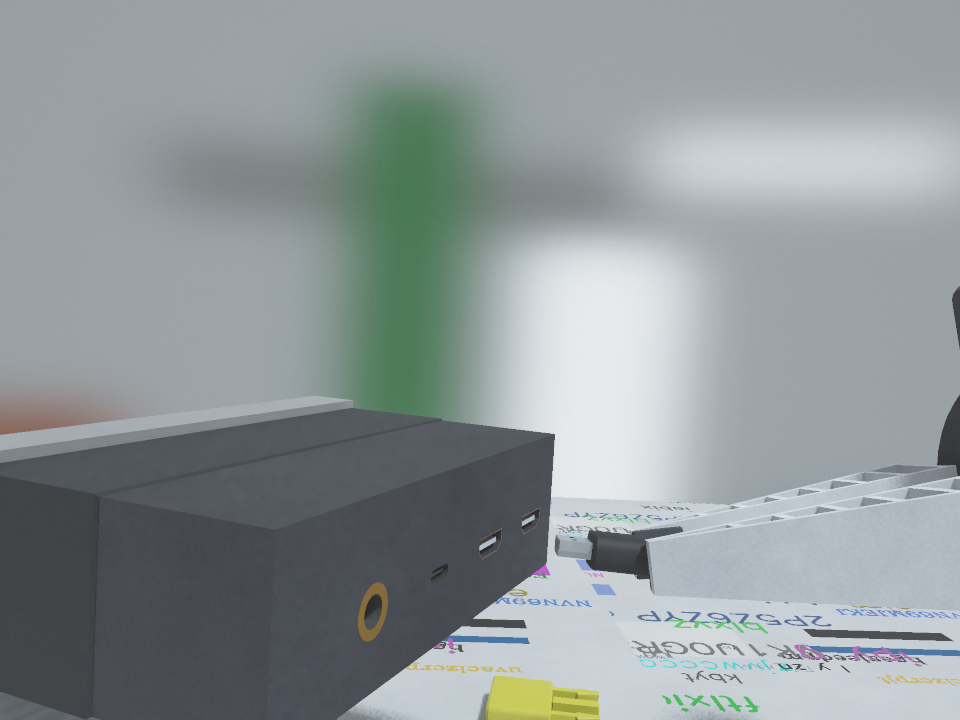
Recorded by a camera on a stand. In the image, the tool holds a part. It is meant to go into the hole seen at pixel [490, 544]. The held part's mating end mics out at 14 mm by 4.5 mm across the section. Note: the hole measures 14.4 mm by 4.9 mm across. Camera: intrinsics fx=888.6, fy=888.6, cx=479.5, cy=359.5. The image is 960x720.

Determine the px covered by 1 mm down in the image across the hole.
3.9
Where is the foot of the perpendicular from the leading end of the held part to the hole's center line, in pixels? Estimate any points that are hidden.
(538, 552)
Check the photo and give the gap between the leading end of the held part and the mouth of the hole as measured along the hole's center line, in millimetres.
13 mm
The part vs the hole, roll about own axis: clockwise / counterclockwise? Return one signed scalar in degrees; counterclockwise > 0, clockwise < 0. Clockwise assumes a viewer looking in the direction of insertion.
-10
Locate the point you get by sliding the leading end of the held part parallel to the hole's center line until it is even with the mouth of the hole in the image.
(510, 537)
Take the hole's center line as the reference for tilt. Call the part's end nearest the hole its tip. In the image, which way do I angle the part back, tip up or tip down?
Tip up
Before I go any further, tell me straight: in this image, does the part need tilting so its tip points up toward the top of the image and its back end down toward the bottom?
Yes
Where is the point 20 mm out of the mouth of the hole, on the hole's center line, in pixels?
(564, 557)
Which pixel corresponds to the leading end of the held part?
(556, 545)
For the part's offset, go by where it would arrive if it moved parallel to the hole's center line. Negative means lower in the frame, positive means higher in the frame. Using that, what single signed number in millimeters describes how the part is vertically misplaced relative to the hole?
+3 mm
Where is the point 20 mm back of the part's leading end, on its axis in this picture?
(631, 553)
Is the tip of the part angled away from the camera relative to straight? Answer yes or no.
no
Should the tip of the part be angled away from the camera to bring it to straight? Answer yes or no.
yes
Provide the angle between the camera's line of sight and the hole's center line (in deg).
69°
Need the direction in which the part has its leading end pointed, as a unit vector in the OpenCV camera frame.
[-0.99, -0.11, 0.03]
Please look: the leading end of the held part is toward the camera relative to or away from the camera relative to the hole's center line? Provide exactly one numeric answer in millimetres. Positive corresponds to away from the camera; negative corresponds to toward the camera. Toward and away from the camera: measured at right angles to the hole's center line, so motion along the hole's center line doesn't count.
14
